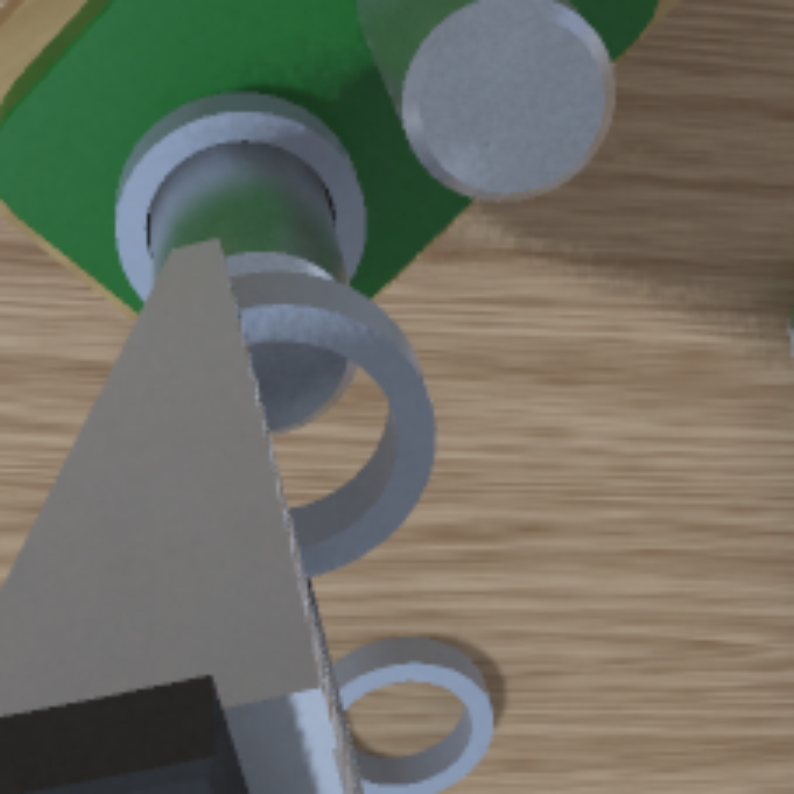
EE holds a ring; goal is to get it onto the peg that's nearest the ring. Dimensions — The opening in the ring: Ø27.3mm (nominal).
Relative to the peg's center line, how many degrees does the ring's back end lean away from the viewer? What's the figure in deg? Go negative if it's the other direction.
0
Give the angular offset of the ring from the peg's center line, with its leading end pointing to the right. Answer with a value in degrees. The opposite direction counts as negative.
0
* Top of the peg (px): [258, 354]
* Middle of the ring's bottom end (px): [270, 411]
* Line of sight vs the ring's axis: 30 degrees
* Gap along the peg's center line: 14 mm
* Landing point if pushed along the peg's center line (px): [261, 352]
